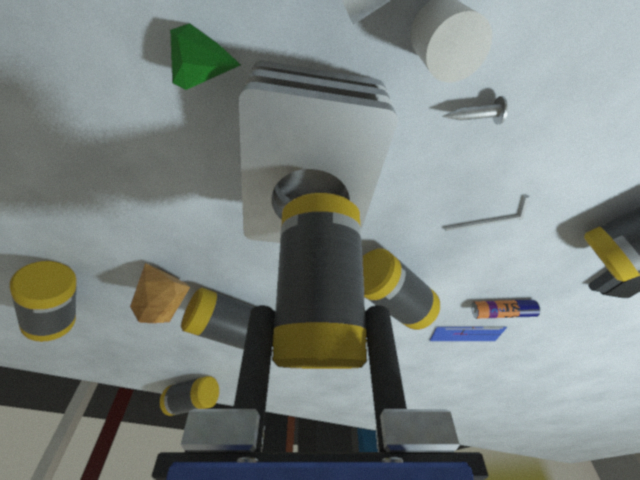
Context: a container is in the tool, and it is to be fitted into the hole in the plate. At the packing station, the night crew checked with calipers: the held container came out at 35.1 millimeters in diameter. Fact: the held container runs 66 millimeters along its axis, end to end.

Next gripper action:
Tilt the container's tail end 20 degrees toward the camera, pivoting on its leading end. Move the container 4.9 mm left and 1.6 mm away from the camera. Then slide it straight in.
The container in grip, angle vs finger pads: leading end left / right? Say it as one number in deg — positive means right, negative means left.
1
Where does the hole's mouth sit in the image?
(310, 202)
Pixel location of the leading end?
(321, 211)
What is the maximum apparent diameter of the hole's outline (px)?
78
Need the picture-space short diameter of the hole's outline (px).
61
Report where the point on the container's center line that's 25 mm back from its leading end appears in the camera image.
(320, 263)
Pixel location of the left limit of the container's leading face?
(287, 211)
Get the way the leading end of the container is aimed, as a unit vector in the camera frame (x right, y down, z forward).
[0.01, -0.91, 0.42]
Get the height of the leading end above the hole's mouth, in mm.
8.5
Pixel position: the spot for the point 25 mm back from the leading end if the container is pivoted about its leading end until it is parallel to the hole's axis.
(321, 252)
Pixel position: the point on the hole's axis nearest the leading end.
(310, 214)
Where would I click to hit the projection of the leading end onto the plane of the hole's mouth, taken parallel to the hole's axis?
(321, 200)
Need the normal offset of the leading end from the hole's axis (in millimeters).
5.2
